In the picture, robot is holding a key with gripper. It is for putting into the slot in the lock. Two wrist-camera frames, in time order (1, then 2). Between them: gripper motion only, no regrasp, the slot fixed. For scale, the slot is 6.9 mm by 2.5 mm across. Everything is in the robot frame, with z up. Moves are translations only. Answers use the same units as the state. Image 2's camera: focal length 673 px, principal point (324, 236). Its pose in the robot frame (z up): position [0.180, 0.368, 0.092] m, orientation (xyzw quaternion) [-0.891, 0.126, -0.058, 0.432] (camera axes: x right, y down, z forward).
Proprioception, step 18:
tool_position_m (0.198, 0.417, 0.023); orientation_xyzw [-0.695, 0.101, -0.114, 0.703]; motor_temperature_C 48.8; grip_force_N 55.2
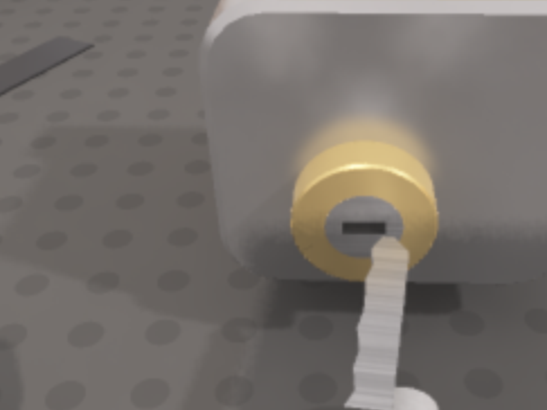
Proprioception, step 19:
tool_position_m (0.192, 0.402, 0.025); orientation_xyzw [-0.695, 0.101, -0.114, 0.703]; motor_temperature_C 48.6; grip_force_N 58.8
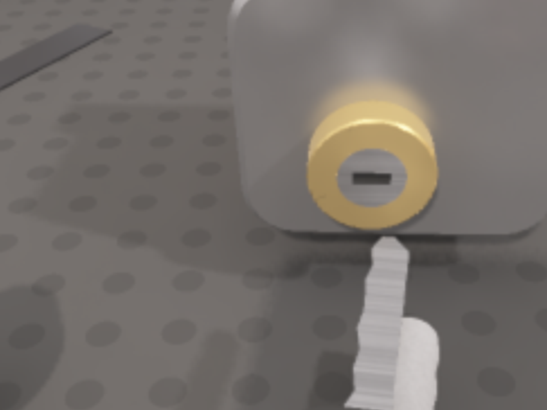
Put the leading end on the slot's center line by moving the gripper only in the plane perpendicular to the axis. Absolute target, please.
(0.190, 0.403, 0.024)
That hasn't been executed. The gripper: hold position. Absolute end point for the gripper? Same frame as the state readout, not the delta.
(0.192, 0.402, 0.025)
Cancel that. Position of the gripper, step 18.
(0.198, 0.417, 0.023)
